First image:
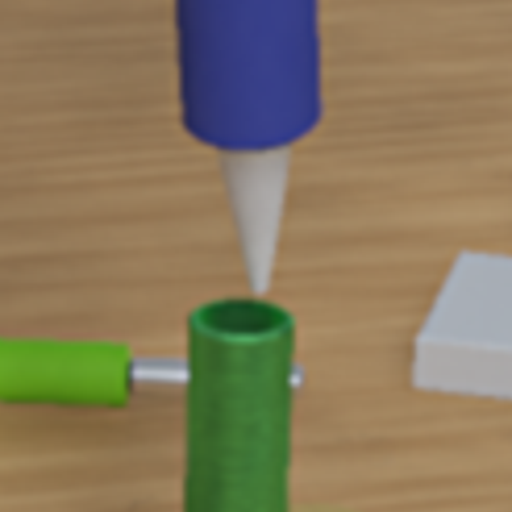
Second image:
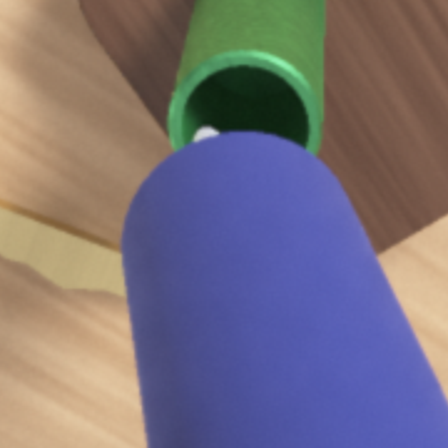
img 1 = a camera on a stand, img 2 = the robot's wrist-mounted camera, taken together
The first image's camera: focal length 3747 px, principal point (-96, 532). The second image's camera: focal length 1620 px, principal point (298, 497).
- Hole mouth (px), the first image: (241, 317)
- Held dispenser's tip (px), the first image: (259, 288)
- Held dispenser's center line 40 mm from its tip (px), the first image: (247, 22)
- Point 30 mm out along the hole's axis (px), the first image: (248, 105)
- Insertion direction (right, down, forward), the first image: [0.01, 0.89, 0.45]
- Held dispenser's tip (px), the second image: (206, 140)
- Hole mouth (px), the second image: (245, 128)
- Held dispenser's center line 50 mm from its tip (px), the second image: (280, 380)
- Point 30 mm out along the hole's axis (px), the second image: (227, 267)
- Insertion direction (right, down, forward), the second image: [0.02, -0.55, 0.84]
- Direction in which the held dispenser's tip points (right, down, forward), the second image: [-0.14, -0.50, 0.85]
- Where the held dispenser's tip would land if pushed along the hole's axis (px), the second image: (208, 127)
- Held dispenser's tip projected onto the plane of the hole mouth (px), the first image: (258, 310)

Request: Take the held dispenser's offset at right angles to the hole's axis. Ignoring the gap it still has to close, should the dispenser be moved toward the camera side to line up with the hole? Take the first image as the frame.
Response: Yes

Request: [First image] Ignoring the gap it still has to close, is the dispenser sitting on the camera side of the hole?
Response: No

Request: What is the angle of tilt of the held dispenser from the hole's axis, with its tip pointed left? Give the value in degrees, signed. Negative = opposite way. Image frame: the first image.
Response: -4

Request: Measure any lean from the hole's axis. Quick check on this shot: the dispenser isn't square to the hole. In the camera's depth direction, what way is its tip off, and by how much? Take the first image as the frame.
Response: Away from the camera, 9°

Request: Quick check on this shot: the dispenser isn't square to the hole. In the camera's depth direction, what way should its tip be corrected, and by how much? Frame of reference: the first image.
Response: Toward the camera, 9°

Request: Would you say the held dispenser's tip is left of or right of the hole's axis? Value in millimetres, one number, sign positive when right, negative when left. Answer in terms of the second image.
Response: -3.3

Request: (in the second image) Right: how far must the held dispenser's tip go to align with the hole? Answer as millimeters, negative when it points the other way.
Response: 3.3
